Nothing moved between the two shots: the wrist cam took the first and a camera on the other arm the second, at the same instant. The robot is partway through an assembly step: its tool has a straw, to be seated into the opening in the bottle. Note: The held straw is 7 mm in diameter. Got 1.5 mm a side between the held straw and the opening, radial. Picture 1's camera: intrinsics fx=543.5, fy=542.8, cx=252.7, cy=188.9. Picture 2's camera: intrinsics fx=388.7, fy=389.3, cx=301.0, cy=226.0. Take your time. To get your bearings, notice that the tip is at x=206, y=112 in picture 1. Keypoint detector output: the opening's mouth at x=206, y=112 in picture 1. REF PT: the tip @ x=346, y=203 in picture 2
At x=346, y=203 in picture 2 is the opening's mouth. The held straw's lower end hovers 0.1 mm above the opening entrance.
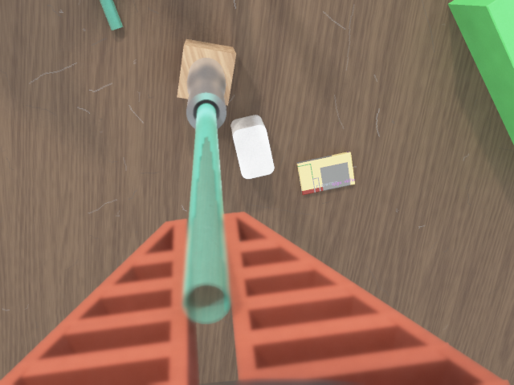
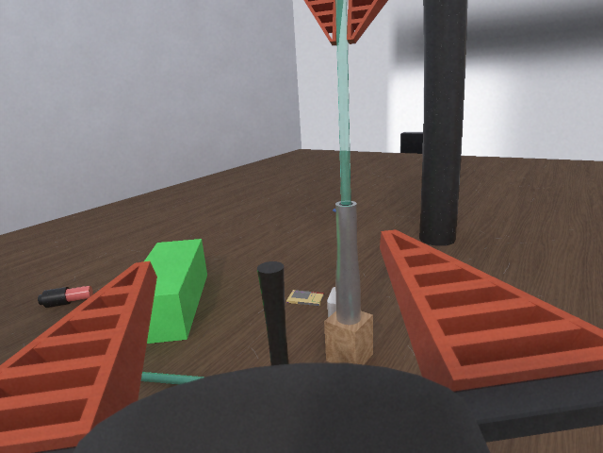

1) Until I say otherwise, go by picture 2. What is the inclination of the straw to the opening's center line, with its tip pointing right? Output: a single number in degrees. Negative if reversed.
0

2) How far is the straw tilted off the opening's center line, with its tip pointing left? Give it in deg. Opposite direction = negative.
0

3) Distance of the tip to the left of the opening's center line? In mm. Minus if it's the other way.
0.0
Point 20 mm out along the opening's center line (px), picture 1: x=206, y=125
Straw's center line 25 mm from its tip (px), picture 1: x=206, y=128
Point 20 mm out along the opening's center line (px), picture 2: x=345, y=175
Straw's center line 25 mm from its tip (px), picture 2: x=345, y=168
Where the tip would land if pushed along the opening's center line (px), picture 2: x=346, y=203
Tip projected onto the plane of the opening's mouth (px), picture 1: x=206, y=112
